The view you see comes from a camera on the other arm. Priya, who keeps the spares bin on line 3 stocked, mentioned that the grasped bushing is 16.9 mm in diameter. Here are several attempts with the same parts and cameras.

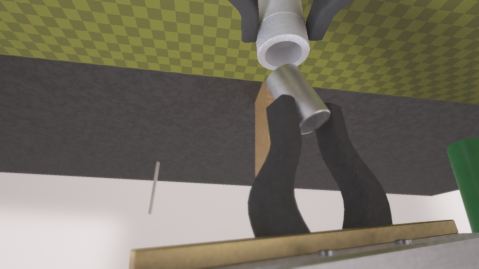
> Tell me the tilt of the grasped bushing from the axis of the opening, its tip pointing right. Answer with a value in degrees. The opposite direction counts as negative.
-22
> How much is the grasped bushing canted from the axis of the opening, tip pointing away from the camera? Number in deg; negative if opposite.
+2
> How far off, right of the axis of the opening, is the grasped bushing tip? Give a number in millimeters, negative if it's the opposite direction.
-1.9
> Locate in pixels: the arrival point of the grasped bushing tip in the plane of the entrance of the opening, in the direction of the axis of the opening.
(279, 56)
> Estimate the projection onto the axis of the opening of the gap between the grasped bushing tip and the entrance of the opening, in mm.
13.1 mm

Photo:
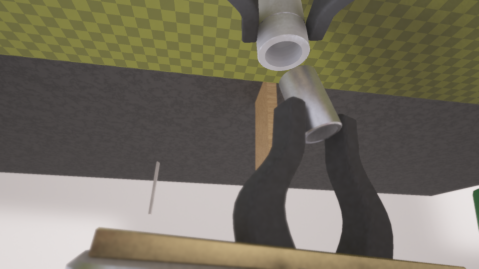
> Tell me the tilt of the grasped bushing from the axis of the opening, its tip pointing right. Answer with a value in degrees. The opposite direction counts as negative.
-13
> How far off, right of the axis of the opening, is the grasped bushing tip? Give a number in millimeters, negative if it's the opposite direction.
+4.7
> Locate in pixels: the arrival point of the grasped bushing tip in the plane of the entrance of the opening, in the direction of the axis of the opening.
(292, 46)
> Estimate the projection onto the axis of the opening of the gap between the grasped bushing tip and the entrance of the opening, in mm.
18.8 mm

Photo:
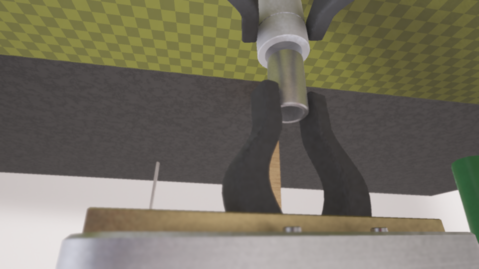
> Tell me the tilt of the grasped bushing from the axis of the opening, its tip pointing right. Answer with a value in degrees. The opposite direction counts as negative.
+3
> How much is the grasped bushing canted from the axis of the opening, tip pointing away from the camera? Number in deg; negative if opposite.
+2
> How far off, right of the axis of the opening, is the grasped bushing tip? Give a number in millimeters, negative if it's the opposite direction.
+0.3
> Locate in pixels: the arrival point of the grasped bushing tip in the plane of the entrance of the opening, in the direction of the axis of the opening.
(283, 50)
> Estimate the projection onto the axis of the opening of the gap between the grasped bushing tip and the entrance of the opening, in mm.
7.1 mm

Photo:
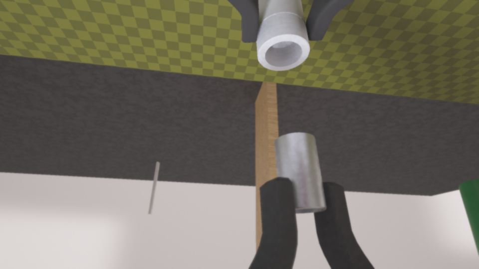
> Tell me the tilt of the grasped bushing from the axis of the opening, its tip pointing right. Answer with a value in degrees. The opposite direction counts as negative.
0
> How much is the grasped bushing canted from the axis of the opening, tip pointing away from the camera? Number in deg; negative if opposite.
0
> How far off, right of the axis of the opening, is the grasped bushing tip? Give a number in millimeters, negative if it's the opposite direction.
0.0
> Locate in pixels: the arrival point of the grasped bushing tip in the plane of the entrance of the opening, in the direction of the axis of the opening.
(283, 54)
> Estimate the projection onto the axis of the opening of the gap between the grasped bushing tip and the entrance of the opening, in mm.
46.5 mm

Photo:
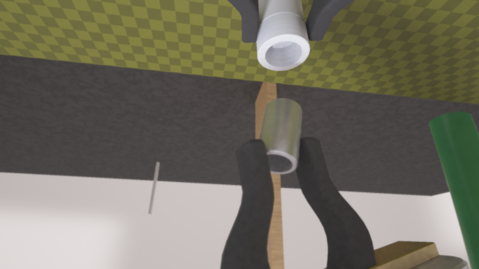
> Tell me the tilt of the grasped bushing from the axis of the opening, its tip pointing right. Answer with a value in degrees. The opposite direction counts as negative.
+10
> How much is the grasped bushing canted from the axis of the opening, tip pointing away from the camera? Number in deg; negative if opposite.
+16
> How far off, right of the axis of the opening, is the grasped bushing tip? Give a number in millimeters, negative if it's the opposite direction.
-3.1
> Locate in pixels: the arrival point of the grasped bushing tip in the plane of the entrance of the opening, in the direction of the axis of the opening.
(277, 60)
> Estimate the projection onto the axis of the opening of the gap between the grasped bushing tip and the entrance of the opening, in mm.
30.0 mm

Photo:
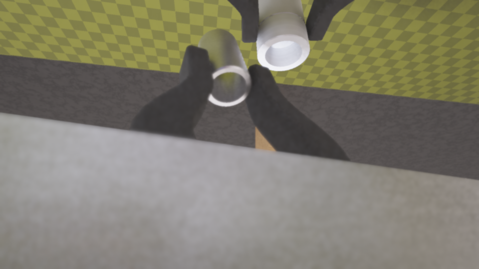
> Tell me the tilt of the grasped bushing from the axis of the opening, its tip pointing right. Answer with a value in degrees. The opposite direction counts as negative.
-11
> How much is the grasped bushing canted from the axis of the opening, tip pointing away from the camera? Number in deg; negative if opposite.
+19
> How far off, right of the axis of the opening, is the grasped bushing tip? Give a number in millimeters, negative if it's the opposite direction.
-29.6
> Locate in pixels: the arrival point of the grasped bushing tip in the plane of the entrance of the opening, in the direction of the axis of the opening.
(218, 31)
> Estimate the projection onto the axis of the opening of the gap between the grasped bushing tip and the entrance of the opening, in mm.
9.9 mm

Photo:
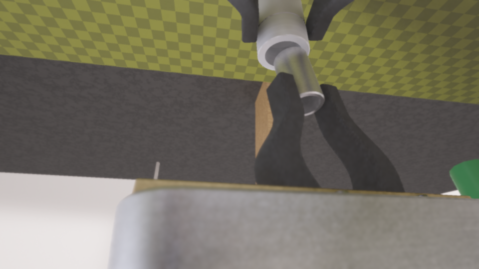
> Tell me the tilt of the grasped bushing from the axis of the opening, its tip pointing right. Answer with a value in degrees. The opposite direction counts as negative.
-7
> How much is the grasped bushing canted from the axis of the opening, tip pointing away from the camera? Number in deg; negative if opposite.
+6
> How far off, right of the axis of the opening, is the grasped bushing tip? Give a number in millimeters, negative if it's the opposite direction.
+3.0
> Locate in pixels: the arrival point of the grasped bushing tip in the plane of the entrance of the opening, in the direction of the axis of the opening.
(289, 56)
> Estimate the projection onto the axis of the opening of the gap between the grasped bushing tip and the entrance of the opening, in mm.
2.9 mm
